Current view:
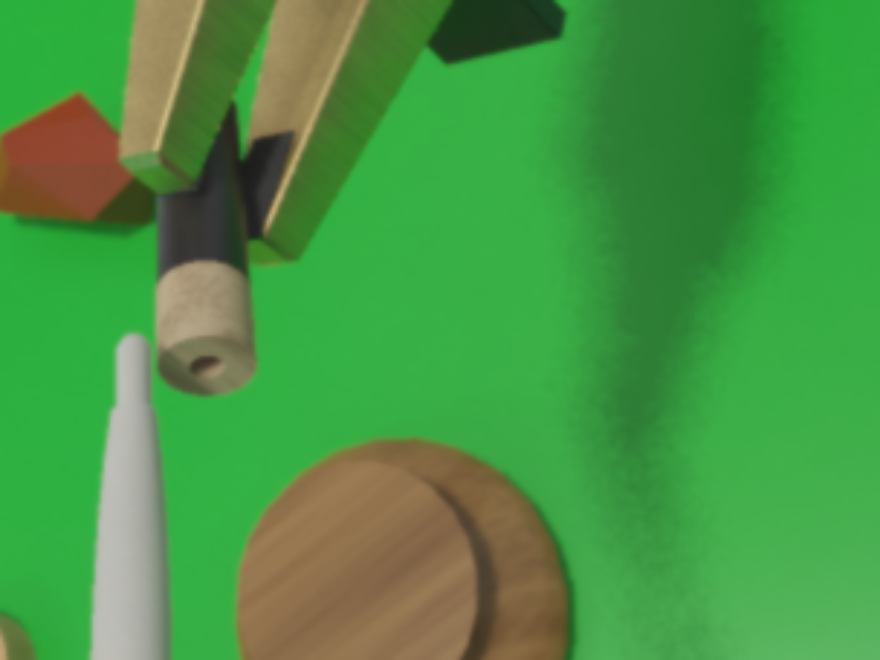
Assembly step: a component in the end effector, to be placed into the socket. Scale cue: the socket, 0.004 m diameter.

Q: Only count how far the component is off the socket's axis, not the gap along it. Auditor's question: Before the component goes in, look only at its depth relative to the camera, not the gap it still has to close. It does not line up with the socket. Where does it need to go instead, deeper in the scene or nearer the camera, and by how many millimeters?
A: Deeper in the scene, 5.0 mm
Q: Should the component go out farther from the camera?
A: Yes
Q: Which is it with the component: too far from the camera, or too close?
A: Too close to the camera, 5.0 mm.
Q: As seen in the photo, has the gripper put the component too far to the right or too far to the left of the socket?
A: It has put it too far to the left.
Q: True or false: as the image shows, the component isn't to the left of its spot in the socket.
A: False
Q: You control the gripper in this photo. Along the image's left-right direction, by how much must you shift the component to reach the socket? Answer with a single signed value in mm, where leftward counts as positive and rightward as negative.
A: -7.9 mm
